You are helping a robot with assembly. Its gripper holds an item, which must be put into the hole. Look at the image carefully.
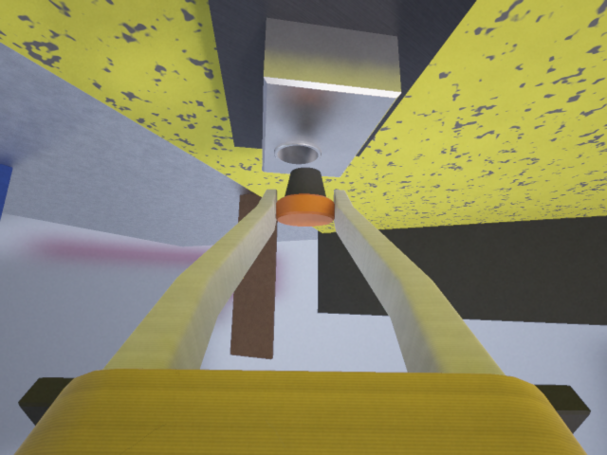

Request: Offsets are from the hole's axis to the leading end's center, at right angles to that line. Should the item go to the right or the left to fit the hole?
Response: It should go to the left.

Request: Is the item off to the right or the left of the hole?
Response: It's off to the right.

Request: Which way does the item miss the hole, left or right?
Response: right
